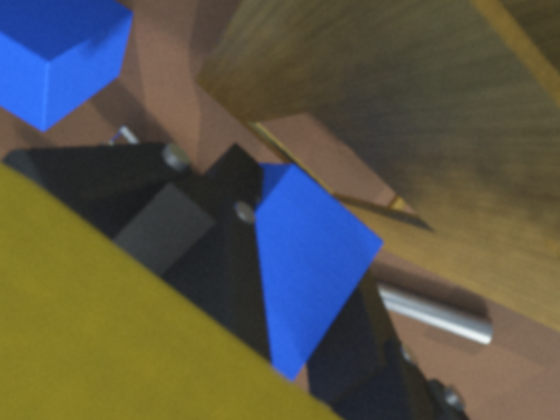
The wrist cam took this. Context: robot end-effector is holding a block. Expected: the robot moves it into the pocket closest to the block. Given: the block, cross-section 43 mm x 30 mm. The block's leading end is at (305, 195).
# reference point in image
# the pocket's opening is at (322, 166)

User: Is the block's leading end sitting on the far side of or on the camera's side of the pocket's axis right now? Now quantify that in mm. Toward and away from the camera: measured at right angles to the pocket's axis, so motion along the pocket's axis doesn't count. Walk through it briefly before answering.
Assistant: Leading end at (305, 195), pocket at (322, 166)
Gap along the axis ≈ 5.8 mm
Pushed straight in, it lands at (318, 179)
Its miss has a component of 13.1 px away from the camera
Scale that way ≈ 0.75 px/mm
Offset = 13.1 / 0.75 = 17.5 mm
So: Far side, 17.5 mm

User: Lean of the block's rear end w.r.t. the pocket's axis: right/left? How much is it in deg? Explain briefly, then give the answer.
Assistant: Leading end at (305, 195)
20 mm back along its center line: (262, 253)
If it were straight, that would be at (259, 251)
The difference has a component of 3.4 px right
At about 3.71 px/mm, that's 3.4 / 3.71 = 0.9 mm
Its rear end leans asin(0.9 / 20) = 3° that way, so its leading end points left
So: Right, 3 degrees

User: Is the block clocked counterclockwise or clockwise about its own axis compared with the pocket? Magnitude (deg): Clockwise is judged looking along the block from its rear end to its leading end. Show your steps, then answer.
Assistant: Across its leading end, its midline runs from (267, 163) to (341, 225)
Matched to the pocket, that would run from (267, 163) to (341, 225)
So it's rolled about 0°
So: 0 degrees

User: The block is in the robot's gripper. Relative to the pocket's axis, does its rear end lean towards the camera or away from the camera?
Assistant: Towards

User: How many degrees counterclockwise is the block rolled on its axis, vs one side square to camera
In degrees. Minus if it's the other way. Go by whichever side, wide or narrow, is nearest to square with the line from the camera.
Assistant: -21
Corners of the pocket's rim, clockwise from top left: (253, 125), (309, 115), (423, 224), (330, 196)
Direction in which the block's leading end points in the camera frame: [0.60, -0.77, 0.22]
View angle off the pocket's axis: 78 degrees
